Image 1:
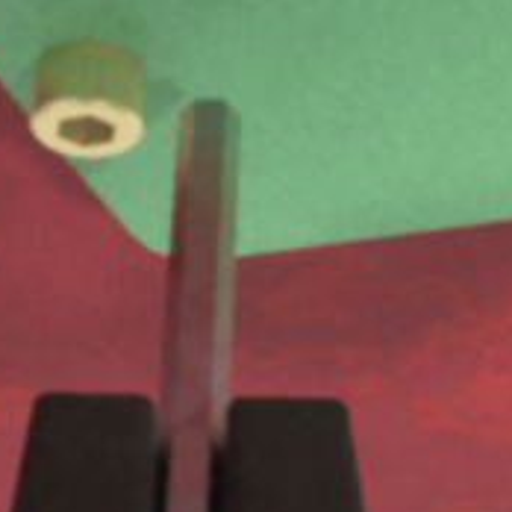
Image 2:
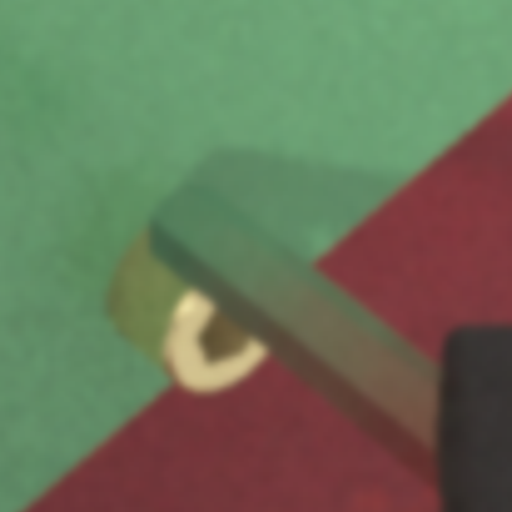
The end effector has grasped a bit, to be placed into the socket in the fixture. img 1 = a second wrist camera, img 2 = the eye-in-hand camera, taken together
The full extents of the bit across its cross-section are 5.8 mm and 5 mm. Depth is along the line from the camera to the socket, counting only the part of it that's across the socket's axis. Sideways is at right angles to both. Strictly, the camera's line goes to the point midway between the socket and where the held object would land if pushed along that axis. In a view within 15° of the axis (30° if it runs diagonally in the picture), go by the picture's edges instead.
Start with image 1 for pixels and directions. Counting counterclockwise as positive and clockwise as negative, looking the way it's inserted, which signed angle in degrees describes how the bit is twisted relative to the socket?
-20°
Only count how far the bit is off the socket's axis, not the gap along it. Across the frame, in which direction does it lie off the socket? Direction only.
right
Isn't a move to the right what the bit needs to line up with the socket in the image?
No
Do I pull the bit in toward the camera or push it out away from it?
Push it out away from the camera, 5 mm.
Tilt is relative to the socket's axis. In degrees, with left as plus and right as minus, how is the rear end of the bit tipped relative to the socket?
+2°
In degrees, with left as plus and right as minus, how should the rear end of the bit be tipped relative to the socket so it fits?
-2°
